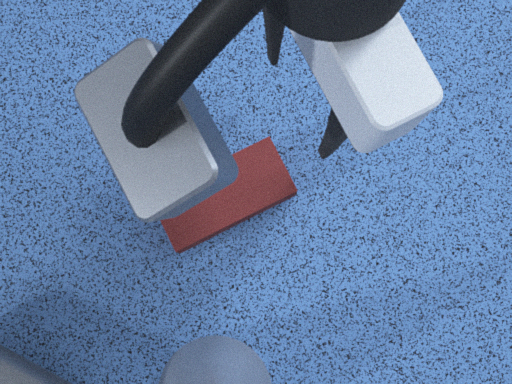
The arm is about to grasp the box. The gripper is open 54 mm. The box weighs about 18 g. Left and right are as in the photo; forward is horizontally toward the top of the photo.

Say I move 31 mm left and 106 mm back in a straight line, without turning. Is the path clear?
Yes
